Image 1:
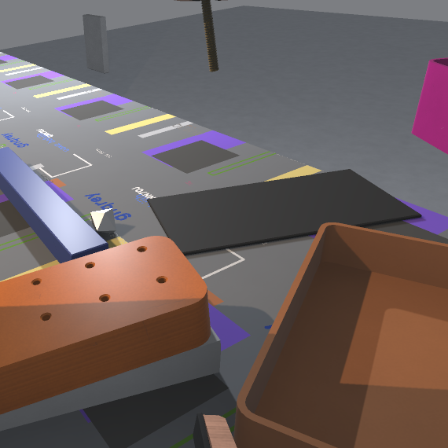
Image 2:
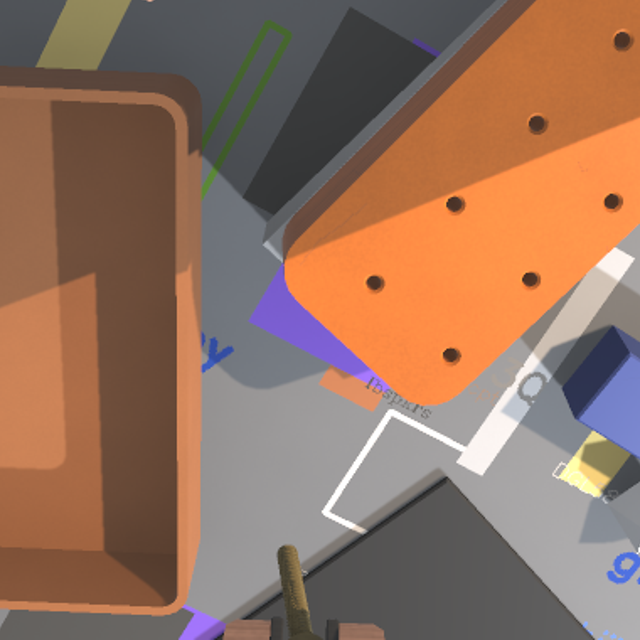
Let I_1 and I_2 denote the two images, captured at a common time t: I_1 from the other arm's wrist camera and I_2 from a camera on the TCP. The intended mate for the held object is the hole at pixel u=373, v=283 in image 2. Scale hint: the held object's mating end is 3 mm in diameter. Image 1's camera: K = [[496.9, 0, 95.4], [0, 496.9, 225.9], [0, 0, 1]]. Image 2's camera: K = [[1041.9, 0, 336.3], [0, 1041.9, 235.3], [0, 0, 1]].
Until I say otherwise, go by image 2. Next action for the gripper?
Tilt the held object's back end 4° left, pivoting on its tip. Shift the held object 22 mm right and 13 mm to the near side. Then guide it straight in.
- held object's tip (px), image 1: [214, 70]
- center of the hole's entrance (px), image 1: [161, 279]
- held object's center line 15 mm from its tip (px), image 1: [208, 19]
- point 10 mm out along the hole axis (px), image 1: [158, 258]
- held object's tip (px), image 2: [287, 553]
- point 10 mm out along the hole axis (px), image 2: [379, 298]
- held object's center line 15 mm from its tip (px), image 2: [298, 618]
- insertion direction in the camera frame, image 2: [-0.07, -0.25, 0.97]
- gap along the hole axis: 75 mm
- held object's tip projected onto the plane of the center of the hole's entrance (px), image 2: [279, 359]
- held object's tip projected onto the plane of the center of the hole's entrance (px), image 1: [225, 263]
